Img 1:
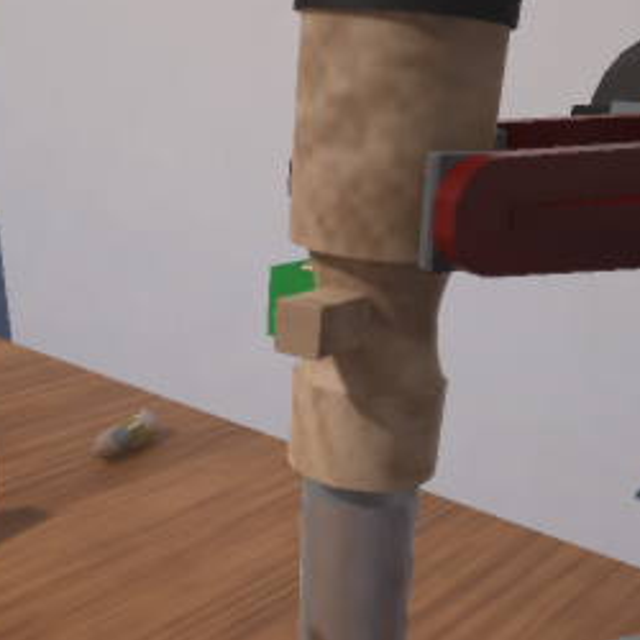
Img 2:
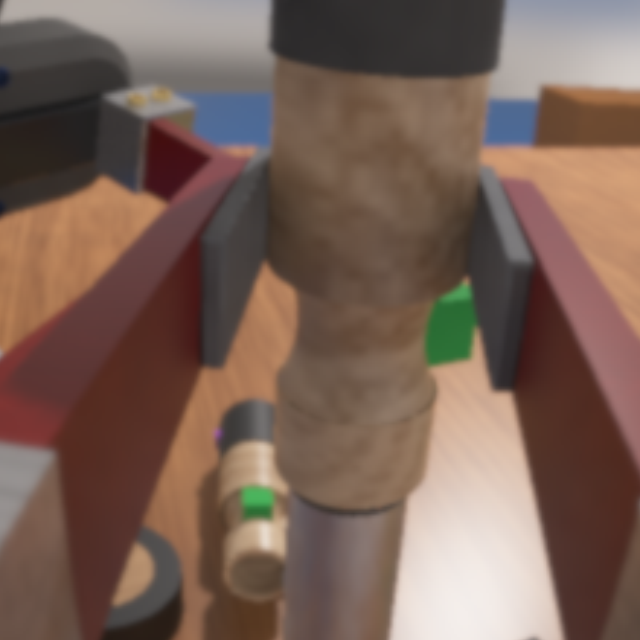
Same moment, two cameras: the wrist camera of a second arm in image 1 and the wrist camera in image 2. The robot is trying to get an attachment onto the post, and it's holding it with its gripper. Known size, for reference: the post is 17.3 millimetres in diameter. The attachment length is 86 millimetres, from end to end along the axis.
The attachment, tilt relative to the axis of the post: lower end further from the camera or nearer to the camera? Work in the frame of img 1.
nearer
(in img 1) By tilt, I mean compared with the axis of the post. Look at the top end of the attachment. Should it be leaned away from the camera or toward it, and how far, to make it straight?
Toward the camera, 2 degrees
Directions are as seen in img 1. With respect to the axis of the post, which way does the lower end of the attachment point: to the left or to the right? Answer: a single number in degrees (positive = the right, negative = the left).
-2
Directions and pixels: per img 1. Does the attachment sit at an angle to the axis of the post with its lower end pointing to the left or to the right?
left
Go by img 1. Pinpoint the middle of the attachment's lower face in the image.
(361, 462)
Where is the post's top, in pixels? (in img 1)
(361, 482)
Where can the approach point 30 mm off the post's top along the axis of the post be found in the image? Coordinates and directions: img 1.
(372, 276)
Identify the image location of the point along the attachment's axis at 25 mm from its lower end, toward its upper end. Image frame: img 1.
(378, 290)
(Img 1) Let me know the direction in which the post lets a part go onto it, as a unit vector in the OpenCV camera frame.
[-0.04, 0.89, 0.45]
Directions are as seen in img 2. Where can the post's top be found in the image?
(348, 480)
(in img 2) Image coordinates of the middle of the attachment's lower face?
(350, 462)
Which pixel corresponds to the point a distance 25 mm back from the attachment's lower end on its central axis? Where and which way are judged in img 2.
(363, 304)
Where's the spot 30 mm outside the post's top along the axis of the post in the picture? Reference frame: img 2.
(364, 287)
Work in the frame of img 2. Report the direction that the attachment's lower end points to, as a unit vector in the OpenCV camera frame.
[-0.08, 0.94, 0.34]
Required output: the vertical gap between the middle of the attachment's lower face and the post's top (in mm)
3.1
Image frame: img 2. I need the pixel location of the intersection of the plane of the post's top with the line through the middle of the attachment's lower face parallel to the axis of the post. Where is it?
(348, 480)
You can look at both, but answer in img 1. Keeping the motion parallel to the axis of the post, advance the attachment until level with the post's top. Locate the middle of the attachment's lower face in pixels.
(360, 482)
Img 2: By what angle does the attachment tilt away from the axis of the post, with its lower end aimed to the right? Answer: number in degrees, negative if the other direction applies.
0
